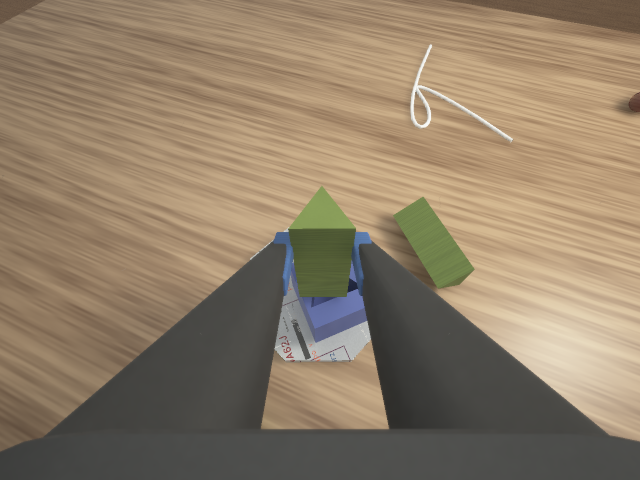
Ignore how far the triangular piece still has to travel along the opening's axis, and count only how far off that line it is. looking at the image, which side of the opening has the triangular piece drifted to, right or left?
left
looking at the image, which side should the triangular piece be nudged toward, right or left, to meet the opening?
right
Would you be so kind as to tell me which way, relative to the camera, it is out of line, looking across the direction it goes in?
Toward the camera
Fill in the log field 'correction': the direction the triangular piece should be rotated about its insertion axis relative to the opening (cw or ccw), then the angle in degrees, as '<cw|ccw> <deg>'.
ccw 23
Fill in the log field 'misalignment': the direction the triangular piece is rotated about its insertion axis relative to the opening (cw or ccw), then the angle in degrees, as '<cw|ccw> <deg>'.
cw 23
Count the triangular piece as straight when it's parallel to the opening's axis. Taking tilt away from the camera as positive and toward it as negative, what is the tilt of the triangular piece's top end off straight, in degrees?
+3°
